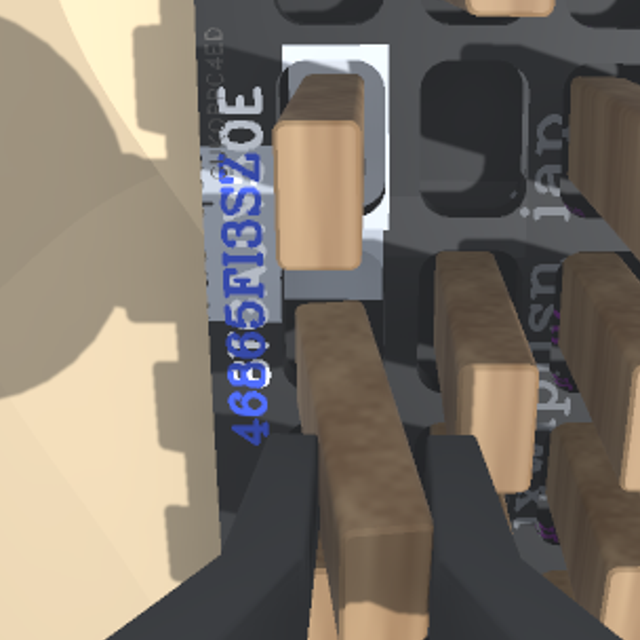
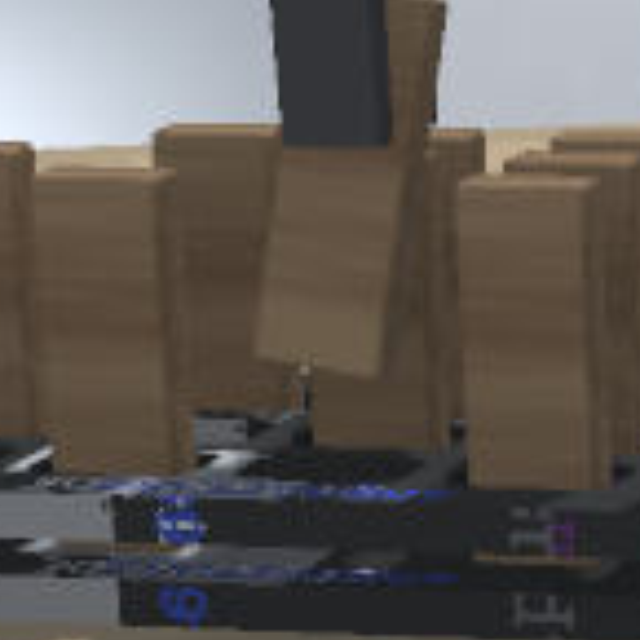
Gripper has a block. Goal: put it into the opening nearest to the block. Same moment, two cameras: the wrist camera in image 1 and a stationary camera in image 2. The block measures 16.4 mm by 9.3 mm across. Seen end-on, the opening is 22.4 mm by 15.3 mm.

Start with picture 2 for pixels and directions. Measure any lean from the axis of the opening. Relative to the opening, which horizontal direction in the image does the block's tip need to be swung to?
Right
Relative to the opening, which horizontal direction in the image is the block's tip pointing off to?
Left
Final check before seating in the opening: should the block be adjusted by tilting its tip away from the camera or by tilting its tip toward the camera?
It should be adjusted by tilting its tip 5.9° away from the camera.
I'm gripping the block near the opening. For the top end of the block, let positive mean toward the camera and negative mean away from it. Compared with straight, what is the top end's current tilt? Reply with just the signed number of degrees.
-5.9
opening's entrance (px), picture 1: [333, 322]
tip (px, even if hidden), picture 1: [329, 354]
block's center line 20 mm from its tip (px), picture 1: [349, 437]
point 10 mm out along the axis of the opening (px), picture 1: [330, 347]
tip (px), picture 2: [323, 368]
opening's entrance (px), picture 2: [330, 468]
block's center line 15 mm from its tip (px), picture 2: [340, 248]
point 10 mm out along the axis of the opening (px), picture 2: [325, 389]
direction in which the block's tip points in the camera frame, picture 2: [-0.17, 0.97, 0.17]
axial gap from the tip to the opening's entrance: 13 mm
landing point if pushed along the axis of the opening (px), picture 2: [329, 468]
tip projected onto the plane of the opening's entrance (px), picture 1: [333, 322]
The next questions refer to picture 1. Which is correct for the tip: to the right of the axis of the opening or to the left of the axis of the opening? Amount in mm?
0 mm
